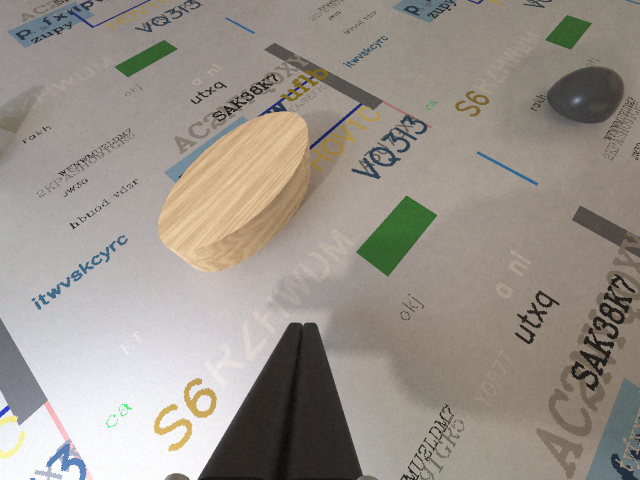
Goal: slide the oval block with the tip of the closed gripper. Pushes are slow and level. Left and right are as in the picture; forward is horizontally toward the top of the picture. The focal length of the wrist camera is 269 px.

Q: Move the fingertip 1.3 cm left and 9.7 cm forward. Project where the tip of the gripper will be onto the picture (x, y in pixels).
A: [284, 152]

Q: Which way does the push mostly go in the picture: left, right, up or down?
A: up

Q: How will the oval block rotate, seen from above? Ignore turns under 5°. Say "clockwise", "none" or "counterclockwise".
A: counterclockwise

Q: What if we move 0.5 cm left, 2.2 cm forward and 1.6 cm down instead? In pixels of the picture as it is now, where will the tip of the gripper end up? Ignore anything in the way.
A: [297, 286]

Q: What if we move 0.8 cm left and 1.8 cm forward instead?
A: [286, 286]

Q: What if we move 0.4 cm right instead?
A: [312, 328]

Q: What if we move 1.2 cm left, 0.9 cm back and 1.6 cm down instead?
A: [279, 353]
